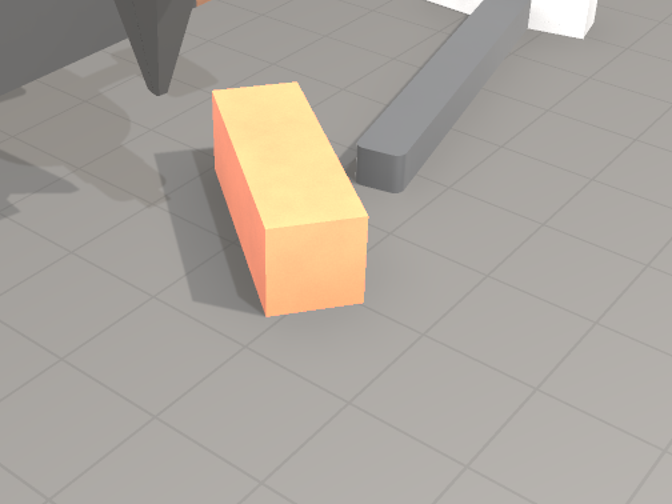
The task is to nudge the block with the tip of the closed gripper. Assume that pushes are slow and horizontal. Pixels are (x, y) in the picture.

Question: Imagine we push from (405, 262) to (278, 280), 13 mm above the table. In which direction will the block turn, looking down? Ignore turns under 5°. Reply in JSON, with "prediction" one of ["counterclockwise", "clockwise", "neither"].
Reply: {"prediction": "clockwise"}
